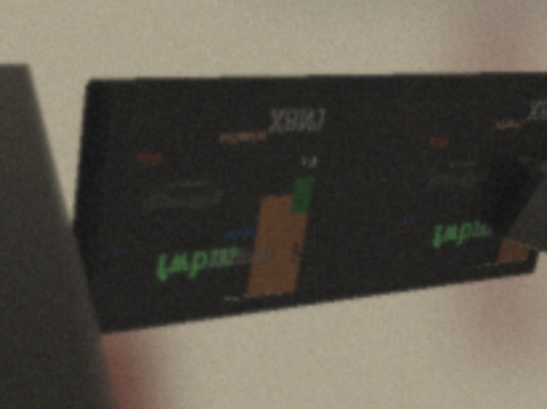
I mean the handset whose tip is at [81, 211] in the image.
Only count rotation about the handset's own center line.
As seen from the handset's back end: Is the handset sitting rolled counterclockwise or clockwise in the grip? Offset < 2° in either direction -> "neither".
Clockwise
